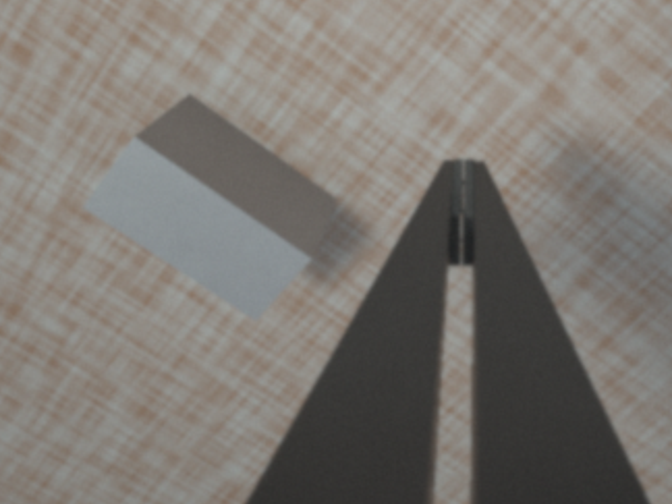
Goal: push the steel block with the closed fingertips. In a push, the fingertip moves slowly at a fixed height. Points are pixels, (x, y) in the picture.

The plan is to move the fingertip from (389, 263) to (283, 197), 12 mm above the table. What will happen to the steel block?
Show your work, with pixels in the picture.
In the picture, it goes mostly left.
The center of mass is at (221, 202). Projected to the push's height, it's at (226, 195).
The push's line passes above the center of mass.
Pushing left, above the center of mass, turns it counterclockwise.
Answer: It slides, and turns counterclockwise by about 20° (seen from above).
